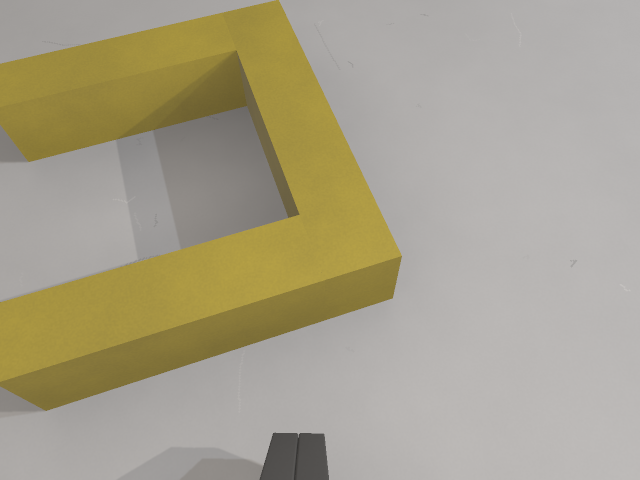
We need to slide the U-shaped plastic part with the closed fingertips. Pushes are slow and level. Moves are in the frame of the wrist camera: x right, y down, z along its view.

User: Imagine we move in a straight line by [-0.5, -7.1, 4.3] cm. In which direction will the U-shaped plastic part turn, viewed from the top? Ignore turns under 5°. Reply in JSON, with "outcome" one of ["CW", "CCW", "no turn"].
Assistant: {"outcome": "CCW"}

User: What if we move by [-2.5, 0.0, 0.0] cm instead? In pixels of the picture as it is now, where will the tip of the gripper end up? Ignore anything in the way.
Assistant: [208, 455]
